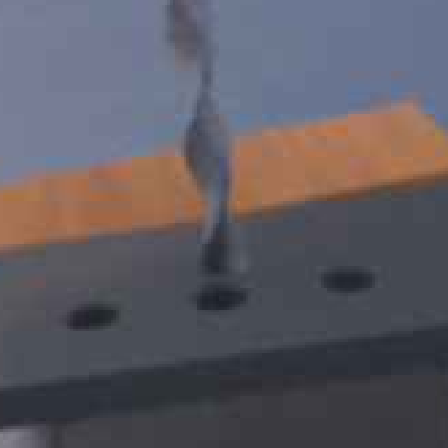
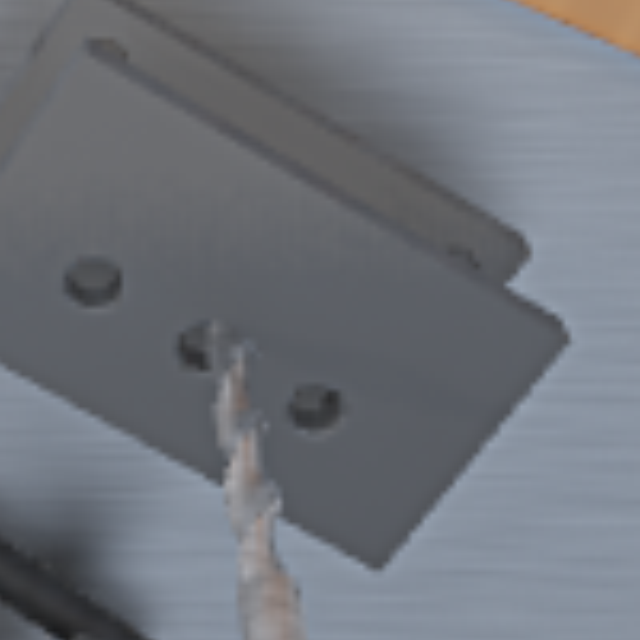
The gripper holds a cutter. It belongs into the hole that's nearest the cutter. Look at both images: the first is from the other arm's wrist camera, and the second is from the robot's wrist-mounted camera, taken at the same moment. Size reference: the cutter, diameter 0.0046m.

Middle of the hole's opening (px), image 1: (221, 296)
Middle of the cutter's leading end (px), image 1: (225, 270)
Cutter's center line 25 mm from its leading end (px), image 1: (186, 14)
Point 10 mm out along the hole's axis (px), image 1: (206, 197)
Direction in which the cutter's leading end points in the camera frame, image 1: [0.14, 0.92, 0.37]
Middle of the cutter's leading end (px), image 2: (230, 337)
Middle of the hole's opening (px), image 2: (206, 349)
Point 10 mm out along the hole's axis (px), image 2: (213, 406)
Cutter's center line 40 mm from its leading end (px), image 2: (270, 608)
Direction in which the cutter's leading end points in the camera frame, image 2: [0.00, -0.40, 0.92]
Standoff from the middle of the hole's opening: 1 mm
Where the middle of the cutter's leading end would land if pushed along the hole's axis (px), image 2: (229, 330)
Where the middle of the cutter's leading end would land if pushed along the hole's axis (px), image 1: (227, 282)

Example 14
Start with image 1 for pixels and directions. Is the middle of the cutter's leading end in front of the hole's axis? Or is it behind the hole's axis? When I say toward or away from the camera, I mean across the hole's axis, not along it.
Behind

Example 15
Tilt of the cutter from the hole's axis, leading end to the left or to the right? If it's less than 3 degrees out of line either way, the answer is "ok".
ok

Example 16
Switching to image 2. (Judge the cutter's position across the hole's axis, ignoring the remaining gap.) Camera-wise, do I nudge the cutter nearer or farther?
farther

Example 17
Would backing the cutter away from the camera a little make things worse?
No
